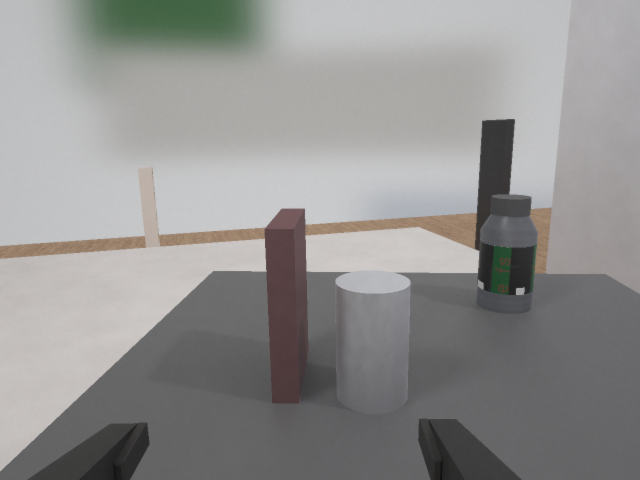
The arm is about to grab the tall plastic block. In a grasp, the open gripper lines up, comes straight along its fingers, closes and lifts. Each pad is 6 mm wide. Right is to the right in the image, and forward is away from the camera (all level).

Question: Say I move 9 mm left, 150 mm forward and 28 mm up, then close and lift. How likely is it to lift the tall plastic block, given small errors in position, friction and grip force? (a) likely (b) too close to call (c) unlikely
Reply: a

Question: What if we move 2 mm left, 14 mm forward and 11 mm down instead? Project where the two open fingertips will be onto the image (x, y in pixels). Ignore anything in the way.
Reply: (165, 435) and (398, 432)

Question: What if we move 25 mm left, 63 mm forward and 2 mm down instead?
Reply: (143, 330) and (314, 327)
